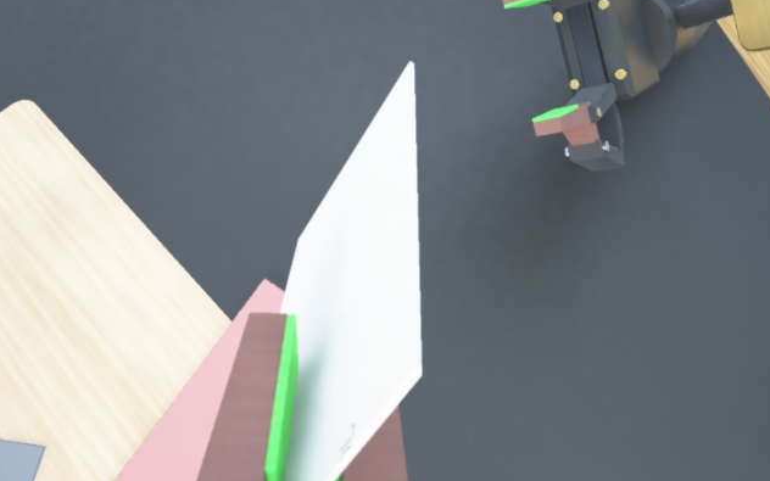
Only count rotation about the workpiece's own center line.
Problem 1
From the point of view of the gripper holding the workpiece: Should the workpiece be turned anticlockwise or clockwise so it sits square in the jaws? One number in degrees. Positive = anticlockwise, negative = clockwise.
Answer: 28
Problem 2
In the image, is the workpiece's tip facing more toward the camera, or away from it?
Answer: away
